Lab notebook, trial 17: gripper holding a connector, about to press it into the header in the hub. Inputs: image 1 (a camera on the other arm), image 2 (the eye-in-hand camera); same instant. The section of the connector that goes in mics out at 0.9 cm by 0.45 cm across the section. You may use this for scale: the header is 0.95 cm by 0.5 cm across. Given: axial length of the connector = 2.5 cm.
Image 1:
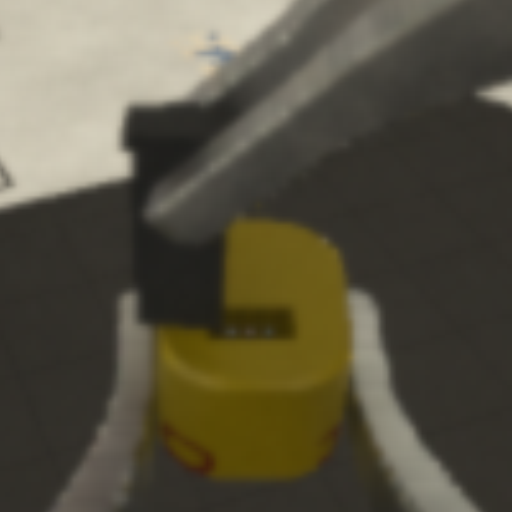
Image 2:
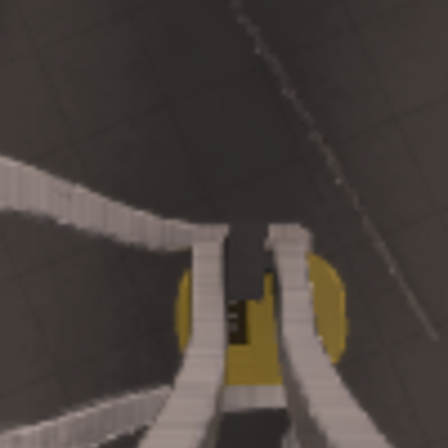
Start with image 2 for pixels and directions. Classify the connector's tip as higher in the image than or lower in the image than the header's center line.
higher
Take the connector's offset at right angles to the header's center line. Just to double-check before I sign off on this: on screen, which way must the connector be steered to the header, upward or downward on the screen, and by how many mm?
Downward, 7.4 mm
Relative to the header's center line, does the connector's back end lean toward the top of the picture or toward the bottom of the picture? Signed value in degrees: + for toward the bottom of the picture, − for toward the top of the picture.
0
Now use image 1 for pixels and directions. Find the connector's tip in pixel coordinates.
[180, 314]
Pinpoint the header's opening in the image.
[250, 323]
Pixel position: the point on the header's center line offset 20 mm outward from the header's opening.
[260, 176]
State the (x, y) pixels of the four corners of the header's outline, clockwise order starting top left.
[205, 306], [293, 306], [297, 340], [206, 340]
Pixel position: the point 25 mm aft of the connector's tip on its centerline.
[181, 123]
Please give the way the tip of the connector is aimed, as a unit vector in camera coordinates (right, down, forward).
[0.02, 0.74, 0.68]
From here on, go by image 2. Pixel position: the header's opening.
[233, 314]
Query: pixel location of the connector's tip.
[236, 267]
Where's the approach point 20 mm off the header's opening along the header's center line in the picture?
[240, 316]
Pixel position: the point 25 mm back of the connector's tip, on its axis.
[246, 259]
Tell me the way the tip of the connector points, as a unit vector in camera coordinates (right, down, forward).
[0.05, 0.08, 1.00]
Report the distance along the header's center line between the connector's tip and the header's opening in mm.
0.7 mm
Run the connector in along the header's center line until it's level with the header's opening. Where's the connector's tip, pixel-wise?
[236, 267]
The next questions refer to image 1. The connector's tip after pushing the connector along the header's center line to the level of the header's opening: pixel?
[180, 319]
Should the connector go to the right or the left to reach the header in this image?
The right
